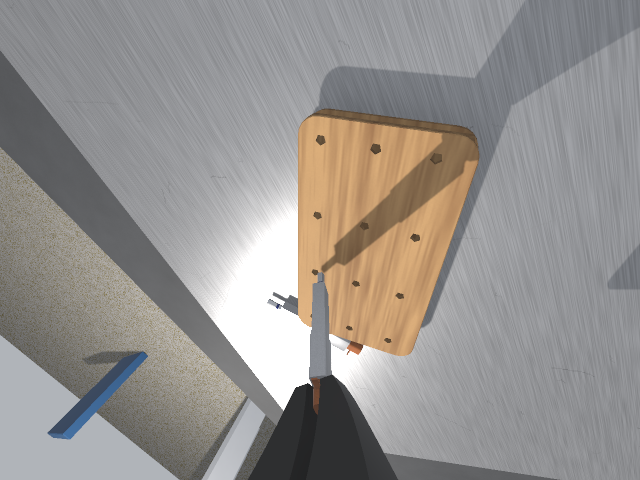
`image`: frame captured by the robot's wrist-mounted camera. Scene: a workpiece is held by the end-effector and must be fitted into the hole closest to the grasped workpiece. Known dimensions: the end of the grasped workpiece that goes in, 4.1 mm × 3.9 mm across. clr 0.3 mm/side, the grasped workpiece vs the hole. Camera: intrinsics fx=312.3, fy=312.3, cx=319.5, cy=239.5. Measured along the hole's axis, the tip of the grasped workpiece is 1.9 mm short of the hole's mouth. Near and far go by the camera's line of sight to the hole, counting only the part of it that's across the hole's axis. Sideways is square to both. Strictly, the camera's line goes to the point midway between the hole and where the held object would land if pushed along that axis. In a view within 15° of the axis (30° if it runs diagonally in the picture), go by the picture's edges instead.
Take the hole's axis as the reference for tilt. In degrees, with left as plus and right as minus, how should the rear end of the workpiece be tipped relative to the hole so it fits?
+19°
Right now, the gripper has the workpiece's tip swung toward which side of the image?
Left
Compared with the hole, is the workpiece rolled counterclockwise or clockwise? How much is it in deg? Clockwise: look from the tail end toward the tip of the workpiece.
Can't tell exactly from this view: probably between 16° clockwise and 31° counterclockwise. A closer look or another angle would help.
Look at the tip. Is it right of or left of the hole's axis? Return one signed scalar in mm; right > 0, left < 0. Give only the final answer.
3
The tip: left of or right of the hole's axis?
Right
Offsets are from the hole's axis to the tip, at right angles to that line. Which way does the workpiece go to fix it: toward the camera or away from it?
Away from the camera, 3 mm.
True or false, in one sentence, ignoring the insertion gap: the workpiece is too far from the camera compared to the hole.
False, it is not too far from the camera.
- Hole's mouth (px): (315, 272)
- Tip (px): (320, 274)
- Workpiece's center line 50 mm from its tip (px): (320, 351)
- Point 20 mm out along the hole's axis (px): (301, 295)
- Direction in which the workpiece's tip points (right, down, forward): [0.00, -0.59, 0.81]
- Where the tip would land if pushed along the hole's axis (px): (321, 272)
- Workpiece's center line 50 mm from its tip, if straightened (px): (282, 343)
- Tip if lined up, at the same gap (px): (313, 274)
